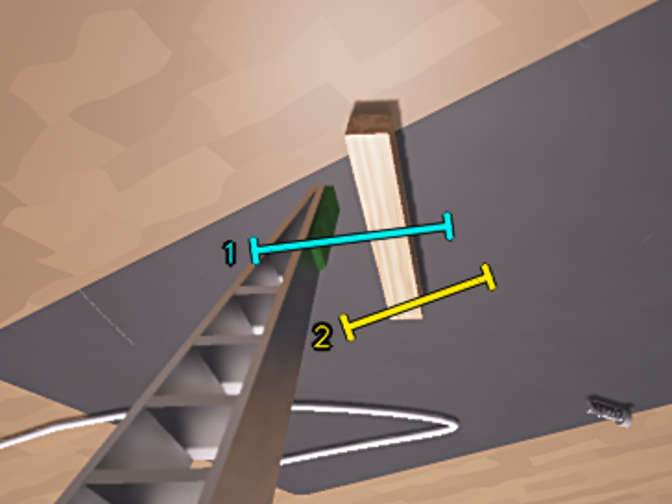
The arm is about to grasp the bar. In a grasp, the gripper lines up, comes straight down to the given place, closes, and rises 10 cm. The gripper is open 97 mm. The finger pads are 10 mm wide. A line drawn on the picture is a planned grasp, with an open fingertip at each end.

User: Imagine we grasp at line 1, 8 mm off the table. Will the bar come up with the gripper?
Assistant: Yes.
